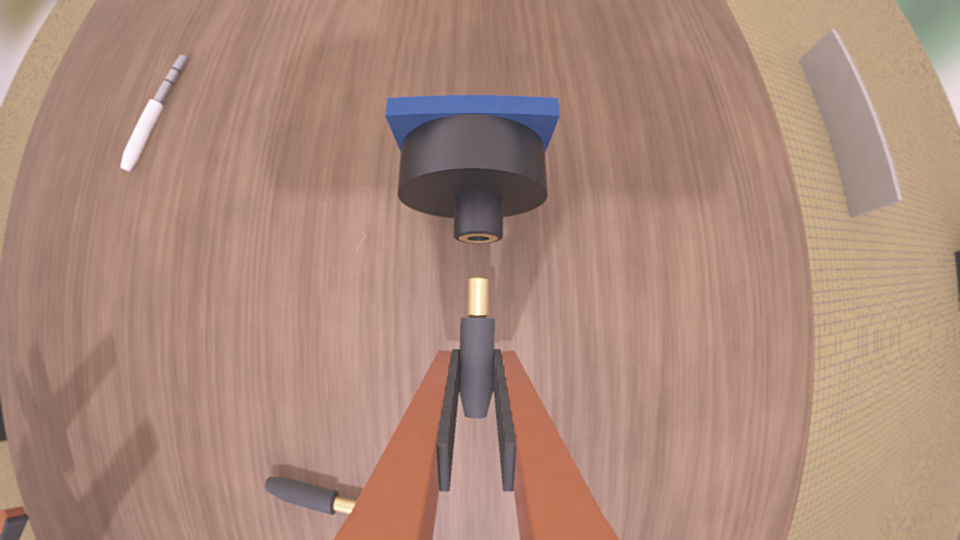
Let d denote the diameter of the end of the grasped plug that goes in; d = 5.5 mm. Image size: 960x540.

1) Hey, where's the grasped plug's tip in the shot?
(478, 276)
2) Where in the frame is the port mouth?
(478, 238)
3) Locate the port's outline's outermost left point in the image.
(466, 238)
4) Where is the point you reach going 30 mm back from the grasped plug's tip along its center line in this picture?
(476, 389)
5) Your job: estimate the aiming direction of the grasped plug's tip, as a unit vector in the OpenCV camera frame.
[0.02, -0.99, 0.15]
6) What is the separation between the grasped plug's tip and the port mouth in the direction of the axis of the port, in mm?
10.1 mm
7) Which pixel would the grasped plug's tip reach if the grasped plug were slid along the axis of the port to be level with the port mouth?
(478, 239)
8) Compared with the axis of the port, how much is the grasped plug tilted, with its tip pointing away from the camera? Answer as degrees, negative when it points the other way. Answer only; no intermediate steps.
+0.5
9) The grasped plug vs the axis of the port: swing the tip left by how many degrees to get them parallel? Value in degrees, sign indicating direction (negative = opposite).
+1.1
